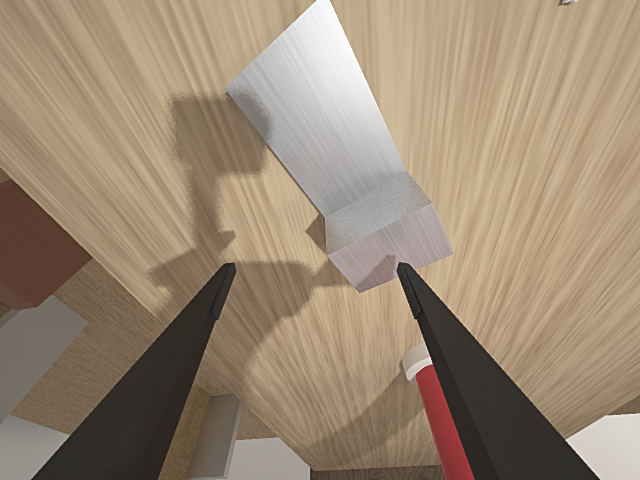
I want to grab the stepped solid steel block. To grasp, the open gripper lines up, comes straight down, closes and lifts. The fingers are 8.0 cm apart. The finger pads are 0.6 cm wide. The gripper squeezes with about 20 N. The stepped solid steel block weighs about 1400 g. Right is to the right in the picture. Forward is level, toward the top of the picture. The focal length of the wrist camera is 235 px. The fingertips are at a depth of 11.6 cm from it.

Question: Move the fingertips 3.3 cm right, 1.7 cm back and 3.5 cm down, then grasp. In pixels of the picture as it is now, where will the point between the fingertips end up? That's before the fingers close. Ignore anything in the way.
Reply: [366, 247]

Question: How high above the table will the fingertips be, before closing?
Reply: 2.7 cm

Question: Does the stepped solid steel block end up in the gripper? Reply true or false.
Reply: false
